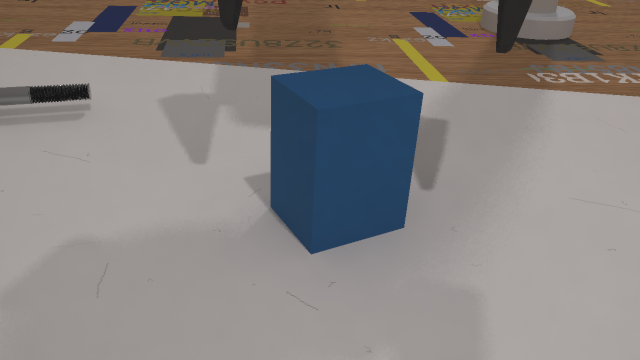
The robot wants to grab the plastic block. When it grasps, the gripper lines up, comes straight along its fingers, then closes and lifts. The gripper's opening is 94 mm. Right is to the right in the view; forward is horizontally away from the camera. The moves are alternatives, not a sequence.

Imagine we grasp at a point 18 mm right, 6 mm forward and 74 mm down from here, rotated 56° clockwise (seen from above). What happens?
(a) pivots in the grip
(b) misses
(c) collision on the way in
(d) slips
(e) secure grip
c

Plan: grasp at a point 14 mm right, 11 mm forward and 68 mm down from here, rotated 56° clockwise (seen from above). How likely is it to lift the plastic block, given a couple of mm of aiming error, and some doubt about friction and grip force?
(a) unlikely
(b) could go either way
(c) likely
a

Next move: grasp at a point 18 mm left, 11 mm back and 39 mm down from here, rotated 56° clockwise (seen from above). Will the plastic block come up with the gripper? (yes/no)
yes

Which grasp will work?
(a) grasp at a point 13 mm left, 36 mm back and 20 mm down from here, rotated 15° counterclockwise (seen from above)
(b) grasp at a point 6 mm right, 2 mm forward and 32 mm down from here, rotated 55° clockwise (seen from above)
(b)

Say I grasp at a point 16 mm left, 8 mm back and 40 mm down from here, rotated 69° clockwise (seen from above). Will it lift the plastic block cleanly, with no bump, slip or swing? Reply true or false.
true

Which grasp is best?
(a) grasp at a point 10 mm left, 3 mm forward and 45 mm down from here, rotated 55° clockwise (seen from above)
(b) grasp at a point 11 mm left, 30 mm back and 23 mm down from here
(a)

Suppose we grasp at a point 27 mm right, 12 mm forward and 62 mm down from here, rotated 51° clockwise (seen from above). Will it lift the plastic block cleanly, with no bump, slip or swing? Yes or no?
No

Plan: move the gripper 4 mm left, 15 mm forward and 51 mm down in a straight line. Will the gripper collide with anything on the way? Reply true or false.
false

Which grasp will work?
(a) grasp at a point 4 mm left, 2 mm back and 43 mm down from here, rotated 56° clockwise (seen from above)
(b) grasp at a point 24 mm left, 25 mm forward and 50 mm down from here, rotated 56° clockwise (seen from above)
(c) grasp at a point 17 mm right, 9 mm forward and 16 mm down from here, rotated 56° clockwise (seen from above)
(a)

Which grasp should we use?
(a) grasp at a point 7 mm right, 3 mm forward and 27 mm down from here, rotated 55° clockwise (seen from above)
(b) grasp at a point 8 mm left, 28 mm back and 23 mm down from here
(a)
